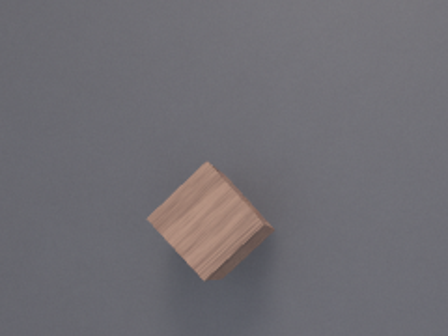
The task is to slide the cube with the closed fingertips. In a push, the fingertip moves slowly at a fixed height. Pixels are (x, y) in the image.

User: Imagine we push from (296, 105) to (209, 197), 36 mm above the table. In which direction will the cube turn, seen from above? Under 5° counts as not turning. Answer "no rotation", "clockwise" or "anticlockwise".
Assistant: anticlockwise
